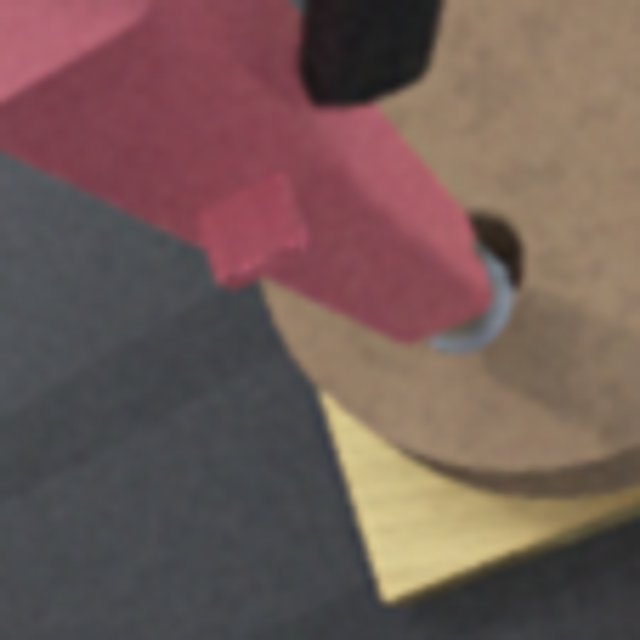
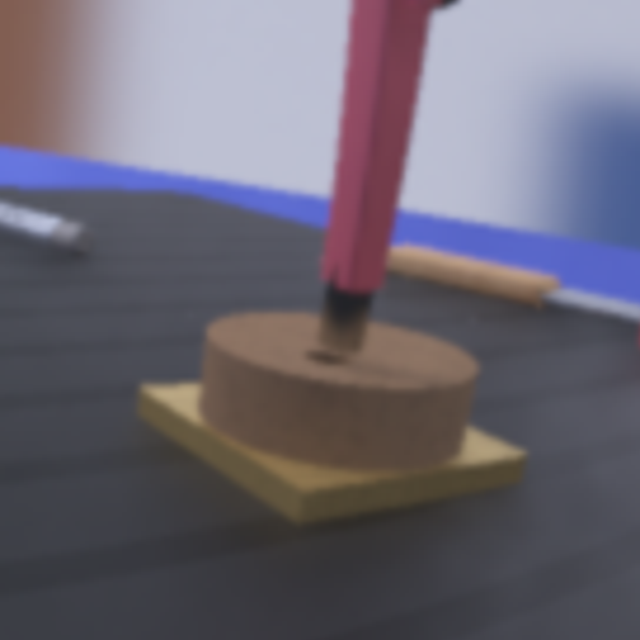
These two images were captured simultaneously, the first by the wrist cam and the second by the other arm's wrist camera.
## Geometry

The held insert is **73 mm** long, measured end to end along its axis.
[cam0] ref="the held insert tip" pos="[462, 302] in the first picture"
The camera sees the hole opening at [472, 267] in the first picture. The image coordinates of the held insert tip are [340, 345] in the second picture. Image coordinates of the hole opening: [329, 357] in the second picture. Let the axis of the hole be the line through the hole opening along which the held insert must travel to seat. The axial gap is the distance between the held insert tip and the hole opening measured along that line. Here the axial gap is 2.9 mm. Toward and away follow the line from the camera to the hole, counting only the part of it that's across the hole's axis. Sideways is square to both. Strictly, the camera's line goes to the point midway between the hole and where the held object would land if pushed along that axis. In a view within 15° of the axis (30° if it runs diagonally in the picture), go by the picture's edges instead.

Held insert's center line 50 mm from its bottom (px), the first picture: [221, 110]
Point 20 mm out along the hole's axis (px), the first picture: [396, 180]
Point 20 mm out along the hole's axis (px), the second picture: [347, 226]
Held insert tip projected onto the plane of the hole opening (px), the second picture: [337, 363]
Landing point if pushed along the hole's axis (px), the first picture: [472, 313]
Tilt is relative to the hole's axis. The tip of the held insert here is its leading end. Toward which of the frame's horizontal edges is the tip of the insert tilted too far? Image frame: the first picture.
Toward the top edge
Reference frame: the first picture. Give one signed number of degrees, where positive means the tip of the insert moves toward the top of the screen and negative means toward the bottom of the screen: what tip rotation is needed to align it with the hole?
-4
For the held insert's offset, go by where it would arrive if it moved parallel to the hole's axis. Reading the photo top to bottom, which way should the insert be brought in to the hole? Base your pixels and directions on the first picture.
Toward the top
